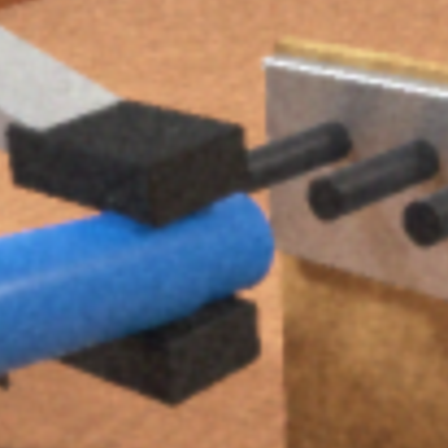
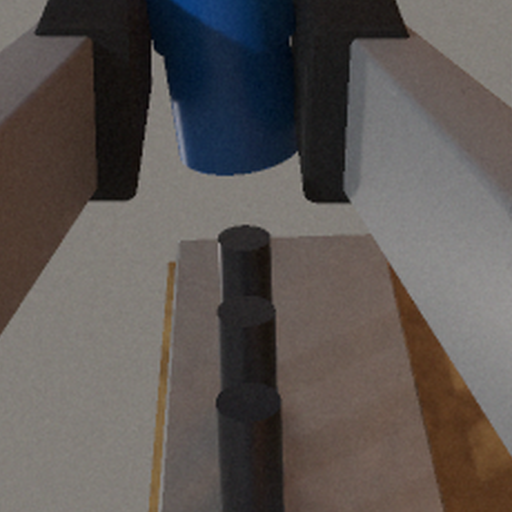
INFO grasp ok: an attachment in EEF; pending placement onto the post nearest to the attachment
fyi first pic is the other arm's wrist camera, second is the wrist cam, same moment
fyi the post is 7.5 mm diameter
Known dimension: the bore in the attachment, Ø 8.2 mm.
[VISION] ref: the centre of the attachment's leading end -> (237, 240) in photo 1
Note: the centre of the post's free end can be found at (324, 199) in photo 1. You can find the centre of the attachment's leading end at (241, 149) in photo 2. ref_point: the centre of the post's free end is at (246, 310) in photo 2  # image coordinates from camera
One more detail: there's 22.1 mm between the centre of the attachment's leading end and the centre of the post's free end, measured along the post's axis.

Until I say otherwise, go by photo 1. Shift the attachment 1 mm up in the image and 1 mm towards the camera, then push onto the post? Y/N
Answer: No. That move goes the wrong way. Tilt the attachment's tail end 5° down in the image and 3° away from the camera, pivoting on its leading end. Shift the attachment 1 mm up in the image and 1 mm away from the camera. Then slide it straight on.
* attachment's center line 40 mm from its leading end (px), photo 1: (35, 295)
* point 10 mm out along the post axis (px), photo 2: (243, 242)
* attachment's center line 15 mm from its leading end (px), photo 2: (224, 33)
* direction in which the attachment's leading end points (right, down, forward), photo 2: [0.15, 0.91, 0.38]
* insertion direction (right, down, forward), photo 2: [0.05, 0.92, 0.40]
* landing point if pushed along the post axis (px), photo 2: (247, 305)
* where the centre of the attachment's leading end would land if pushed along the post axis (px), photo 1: (330, 202)
